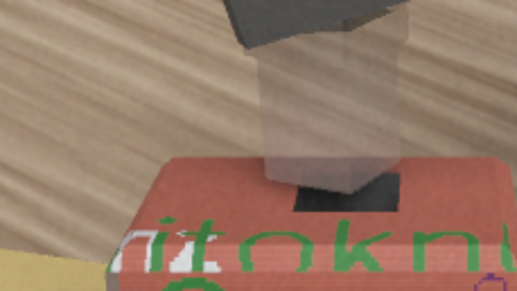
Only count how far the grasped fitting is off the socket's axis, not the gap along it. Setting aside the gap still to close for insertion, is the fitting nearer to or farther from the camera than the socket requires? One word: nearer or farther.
farther

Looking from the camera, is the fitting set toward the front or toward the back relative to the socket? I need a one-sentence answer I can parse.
It is set toward the back.

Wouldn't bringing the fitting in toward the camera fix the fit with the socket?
Yes

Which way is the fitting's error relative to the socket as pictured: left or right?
Left

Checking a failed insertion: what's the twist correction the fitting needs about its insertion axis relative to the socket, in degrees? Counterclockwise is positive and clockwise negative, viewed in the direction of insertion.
27°

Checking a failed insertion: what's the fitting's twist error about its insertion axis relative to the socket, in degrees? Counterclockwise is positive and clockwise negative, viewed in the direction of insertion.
-27°

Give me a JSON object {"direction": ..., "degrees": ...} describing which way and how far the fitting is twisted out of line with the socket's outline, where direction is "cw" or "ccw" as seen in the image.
{"direction": "cw", "degrees": 27}
